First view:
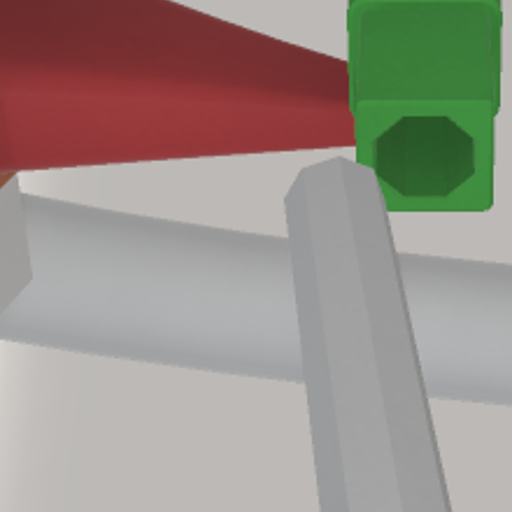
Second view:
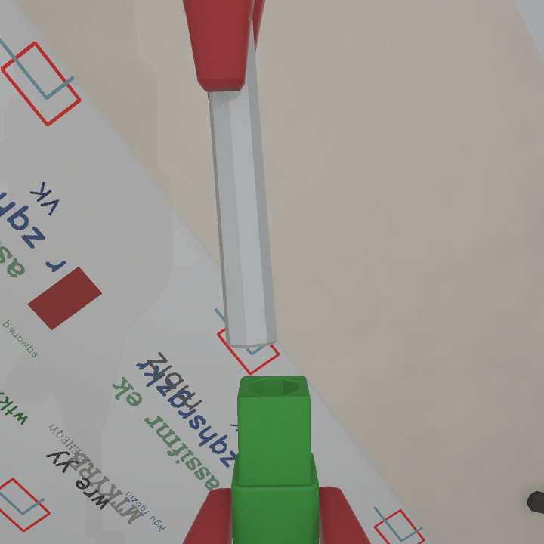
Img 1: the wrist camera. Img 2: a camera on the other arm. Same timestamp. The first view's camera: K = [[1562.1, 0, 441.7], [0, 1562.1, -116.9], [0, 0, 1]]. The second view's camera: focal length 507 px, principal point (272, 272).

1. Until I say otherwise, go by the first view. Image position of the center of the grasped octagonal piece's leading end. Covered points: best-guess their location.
(333, 195)
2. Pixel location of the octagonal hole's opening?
(425, 159)
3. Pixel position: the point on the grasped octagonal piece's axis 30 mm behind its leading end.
(371, 422)
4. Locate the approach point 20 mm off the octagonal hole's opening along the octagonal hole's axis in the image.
(425, 296)
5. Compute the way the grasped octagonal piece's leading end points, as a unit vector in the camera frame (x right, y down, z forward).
[-0.16, -0.40, 0.90]
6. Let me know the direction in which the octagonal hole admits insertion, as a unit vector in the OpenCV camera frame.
[-0.01, -0.46, 0.89]
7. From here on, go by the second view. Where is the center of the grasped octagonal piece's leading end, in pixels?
(251, 345)
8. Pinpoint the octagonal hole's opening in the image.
(273, 385)
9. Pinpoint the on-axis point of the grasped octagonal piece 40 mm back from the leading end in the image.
(235, 130)
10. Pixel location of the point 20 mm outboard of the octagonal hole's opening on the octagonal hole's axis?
(271, 287)
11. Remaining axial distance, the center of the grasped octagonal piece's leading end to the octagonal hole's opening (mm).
10.4 mm
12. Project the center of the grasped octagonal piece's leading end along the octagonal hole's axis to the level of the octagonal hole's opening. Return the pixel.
(252, 401)
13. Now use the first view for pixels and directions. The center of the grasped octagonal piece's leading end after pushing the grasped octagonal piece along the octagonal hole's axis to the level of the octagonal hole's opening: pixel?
(339, 128)
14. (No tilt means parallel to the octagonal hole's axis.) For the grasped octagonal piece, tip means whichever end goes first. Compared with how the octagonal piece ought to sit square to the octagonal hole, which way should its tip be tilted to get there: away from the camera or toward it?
Toward it
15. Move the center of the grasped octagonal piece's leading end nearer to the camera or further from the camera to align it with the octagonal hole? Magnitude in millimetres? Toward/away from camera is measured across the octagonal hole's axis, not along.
further, 3.5 mm
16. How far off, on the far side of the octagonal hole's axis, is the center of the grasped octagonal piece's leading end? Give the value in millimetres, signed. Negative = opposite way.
-3.5
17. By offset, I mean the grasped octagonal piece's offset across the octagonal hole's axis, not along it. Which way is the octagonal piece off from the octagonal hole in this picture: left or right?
left
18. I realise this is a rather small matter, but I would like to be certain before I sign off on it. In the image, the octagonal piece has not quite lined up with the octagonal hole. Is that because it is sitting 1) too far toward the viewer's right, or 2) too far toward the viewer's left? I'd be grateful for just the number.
2
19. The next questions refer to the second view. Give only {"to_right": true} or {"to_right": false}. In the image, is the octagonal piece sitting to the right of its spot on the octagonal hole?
{"to_right": false}
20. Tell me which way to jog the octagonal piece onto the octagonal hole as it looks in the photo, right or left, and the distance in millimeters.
Right, 4.0 millimeters
